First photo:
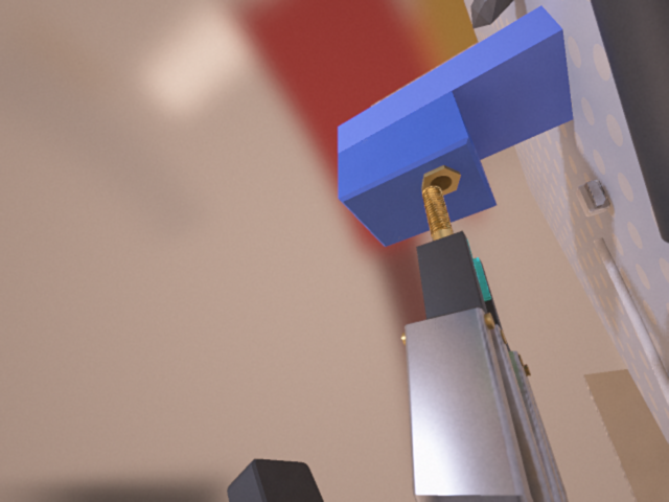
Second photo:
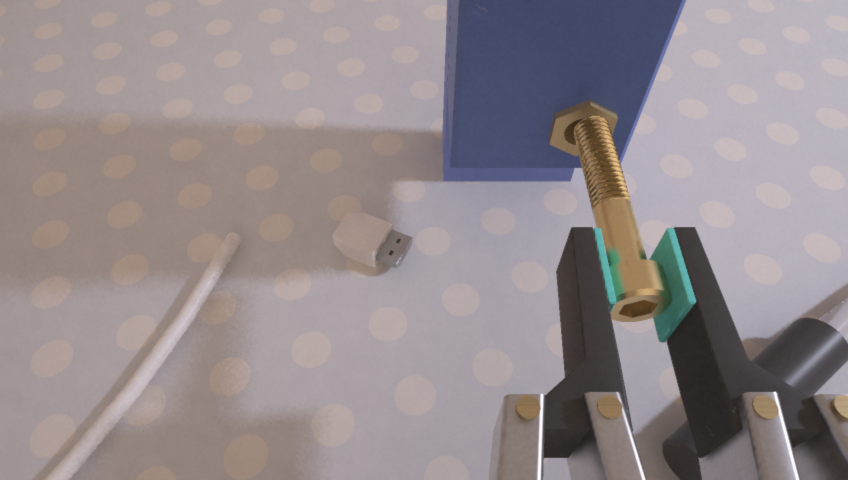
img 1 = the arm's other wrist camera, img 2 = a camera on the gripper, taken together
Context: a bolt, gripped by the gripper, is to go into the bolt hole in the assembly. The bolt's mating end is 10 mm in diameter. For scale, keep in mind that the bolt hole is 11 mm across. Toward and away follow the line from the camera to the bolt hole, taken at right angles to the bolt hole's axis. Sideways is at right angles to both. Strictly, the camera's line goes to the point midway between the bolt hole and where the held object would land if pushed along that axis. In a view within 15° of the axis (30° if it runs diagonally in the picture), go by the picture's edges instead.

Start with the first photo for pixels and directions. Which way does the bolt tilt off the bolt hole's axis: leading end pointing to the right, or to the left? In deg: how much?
1.0° left
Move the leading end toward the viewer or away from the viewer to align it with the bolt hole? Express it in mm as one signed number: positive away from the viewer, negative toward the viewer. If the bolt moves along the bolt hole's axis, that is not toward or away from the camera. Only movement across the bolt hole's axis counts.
-1
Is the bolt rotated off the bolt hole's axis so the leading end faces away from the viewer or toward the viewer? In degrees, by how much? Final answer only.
1.8° away
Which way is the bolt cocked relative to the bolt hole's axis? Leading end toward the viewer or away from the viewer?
Away
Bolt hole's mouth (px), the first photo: [440, 183]
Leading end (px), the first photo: [431, 192]
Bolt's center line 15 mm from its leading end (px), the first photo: [437, 213]
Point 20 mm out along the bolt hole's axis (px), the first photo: [448, 213]
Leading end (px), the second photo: [591, 127]
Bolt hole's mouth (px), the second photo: [582, 132]
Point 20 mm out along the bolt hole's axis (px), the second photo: [594, 184]
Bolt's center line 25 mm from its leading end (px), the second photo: [609, 197]
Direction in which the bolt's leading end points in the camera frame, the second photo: [-0.03, -0.83, 0.56]
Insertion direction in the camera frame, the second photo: [0.00, -0.82, 0.58]
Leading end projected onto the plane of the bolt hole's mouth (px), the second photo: [589, 118]
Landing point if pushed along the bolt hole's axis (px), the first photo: [430, 187]
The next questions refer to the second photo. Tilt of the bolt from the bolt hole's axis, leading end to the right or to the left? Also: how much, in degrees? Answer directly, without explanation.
1.0° left
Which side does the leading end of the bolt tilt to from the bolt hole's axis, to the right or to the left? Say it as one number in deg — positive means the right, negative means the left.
-1.0
